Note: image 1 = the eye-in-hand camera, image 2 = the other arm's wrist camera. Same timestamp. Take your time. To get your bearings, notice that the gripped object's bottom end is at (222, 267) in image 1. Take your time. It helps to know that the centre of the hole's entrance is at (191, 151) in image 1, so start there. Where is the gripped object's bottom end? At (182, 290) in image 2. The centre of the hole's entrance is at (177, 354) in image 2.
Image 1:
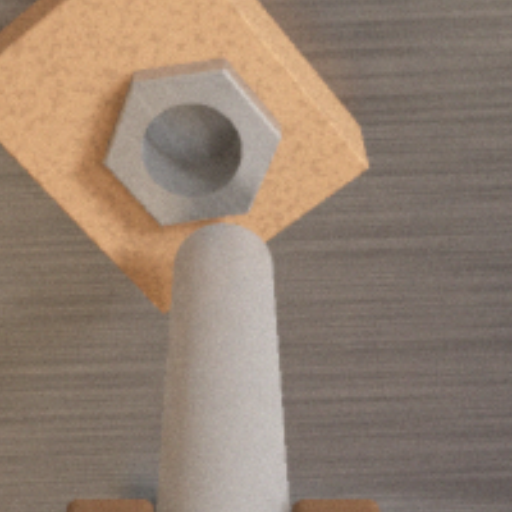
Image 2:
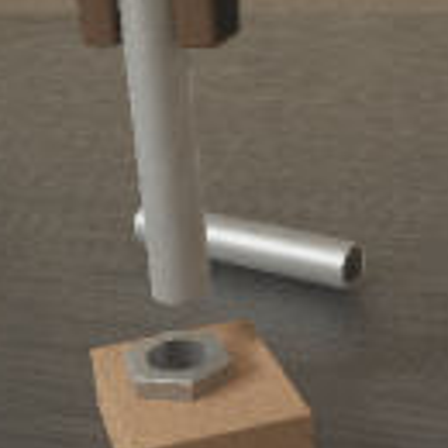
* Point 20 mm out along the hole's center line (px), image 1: (188, 216)

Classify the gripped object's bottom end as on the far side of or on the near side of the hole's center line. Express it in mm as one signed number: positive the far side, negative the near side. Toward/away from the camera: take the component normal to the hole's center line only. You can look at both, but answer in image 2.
13.5

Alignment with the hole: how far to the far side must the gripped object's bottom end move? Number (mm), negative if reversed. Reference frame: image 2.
-13.5
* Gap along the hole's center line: 8.2 mm
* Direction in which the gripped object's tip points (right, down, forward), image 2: [0.08, 0.90, 0.44]

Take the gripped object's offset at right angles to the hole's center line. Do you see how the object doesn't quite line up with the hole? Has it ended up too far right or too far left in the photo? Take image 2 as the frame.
It's ended up too far right.

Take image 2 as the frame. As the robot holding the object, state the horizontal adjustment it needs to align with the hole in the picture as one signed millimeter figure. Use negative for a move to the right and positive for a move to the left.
+2.4 mm

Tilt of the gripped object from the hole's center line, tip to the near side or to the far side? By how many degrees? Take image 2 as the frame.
0°
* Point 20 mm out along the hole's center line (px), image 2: (168, 269)
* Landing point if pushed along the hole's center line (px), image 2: (185, 323)

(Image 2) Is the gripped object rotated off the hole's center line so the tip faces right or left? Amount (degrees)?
0°
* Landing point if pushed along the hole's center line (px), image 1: (222, 240)
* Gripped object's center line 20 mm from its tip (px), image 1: (222, 346)
